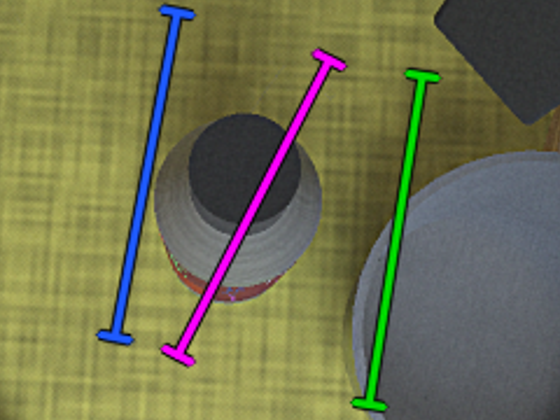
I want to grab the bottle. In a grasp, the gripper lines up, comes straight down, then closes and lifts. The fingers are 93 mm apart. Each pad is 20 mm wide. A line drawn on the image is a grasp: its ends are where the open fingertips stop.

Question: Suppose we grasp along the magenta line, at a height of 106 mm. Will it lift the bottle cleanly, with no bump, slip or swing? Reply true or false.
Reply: true
